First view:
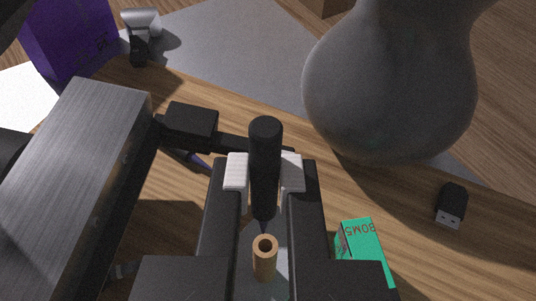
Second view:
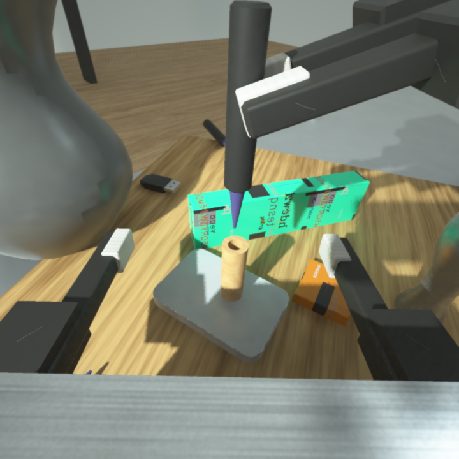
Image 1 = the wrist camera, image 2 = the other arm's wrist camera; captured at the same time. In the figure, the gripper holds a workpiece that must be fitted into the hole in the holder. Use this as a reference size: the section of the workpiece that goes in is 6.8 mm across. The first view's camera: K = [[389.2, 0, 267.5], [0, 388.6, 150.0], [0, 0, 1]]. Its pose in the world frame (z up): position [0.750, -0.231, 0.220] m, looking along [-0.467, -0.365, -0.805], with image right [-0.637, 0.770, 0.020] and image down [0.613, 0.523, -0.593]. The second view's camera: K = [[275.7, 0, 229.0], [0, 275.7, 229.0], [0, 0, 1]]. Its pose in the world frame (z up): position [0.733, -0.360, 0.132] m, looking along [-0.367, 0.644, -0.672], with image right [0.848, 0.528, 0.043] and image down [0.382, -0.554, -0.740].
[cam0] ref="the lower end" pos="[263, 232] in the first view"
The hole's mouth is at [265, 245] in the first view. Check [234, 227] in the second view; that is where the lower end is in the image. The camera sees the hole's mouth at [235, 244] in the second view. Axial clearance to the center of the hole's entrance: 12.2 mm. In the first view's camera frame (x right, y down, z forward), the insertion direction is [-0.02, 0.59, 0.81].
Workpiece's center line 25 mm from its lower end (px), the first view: [263, 207]
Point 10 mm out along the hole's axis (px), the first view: [265, 237]
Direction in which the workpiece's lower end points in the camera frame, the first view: [-0.02, 0.59, 0.81]
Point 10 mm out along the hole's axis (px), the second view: [236, 229]
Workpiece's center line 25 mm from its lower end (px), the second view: [238, 179]
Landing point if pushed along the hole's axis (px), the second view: [233, 246]
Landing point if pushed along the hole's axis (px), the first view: [262, 243]

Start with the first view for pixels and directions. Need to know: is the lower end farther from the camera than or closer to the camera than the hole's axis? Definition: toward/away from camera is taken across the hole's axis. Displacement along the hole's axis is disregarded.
Farther

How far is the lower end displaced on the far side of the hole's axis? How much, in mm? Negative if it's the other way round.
1.3

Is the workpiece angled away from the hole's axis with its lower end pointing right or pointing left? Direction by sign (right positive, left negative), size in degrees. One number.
0

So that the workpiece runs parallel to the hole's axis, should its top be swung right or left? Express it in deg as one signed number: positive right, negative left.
0

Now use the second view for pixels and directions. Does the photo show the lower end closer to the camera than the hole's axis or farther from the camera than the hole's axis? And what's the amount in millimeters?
1.5 mm closer

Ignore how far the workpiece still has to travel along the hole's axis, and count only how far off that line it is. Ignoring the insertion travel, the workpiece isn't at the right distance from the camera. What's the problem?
It's too close to the camera.
